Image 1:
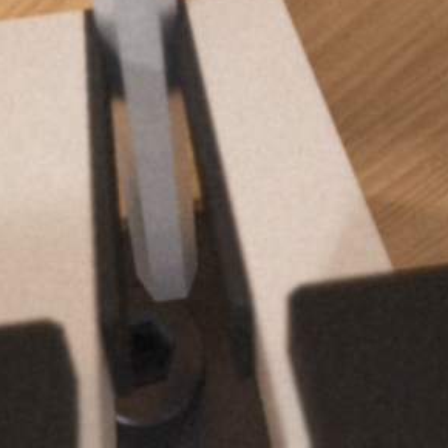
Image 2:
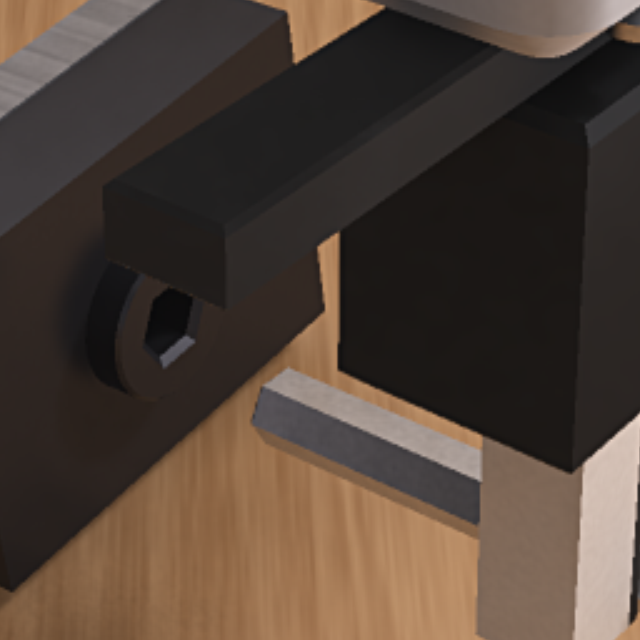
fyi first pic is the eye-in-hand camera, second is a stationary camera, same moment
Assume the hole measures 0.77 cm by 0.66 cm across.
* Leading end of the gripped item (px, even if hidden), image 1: [167, 273]
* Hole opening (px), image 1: [141, 348]
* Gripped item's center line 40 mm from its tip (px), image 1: [137, 24]
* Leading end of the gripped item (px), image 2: [272, 403]
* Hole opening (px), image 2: [174, 321]
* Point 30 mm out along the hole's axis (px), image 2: [434, 429]
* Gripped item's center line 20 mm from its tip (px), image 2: [454, 484]
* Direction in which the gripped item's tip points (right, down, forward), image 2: [-0.77, -0.28, 0.58]
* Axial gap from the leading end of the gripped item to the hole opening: 15.4 mm
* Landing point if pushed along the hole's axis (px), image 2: [143, 348]
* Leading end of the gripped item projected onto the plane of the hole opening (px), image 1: [176, 338]
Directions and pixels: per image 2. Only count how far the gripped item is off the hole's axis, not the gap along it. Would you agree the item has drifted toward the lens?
Yes
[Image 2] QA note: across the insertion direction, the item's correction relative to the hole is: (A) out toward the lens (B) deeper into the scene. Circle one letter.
B
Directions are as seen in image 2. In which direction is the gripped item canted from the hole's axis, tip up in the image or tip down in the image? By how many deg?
Up, 1°
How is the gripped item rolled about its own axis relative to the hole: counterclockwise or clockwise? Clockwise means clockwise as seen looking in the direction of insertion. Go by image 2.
Clockwise
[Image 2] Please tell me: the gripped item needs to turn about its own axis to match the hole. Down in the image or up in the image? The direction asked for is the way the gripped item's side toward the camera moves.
Down
